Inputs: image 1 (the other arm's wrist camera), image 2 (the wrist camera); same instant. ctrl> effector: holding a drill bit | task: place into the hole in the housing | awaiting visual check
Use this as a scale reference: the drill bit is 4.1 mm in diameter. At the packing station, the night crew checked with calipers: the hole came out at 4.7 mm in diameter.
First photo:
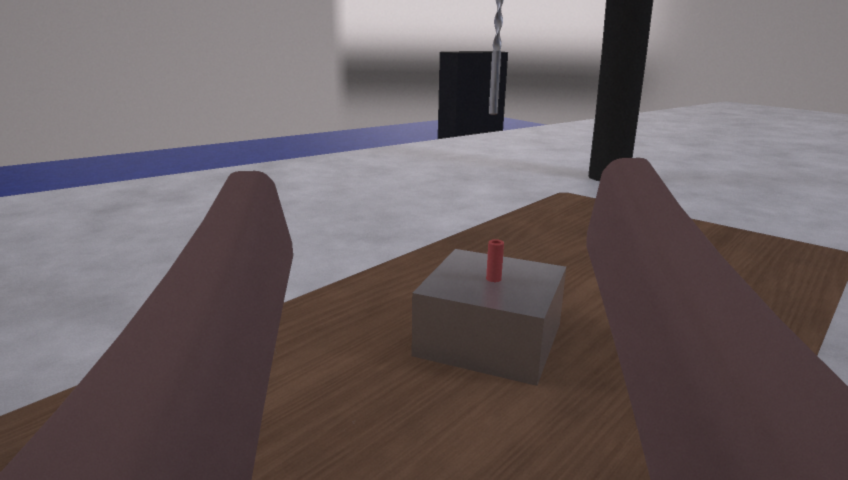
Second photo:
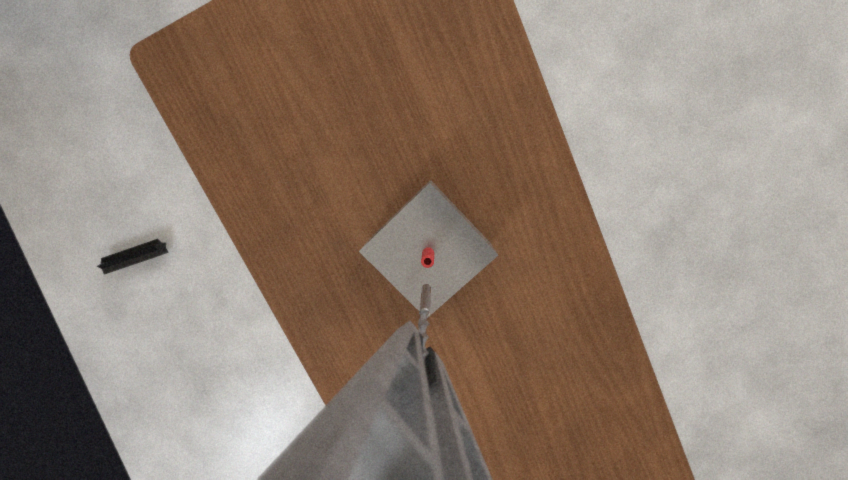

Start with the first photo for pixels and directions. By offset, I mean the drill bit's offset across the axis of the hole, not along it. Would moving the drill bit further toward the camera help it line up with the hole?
No
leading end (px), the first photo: (493, 114)
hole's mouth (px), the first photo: (496, 241)
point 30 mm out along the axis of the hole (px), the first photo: (499, 186)
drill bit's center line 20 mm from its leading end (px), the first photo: (495, 70)
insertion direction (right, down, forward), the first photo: [-0.02, 0.94, 0.35]
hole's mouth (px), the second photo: (427, 261)
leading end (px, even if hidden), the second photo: (426, 287)
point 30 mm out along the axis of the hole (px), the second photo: (426, 276)
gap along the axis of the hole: 66.0 mm
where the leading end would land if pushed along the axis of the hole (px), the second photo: (428, 252)
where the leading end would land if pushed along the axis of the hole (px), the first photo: (485, 242)
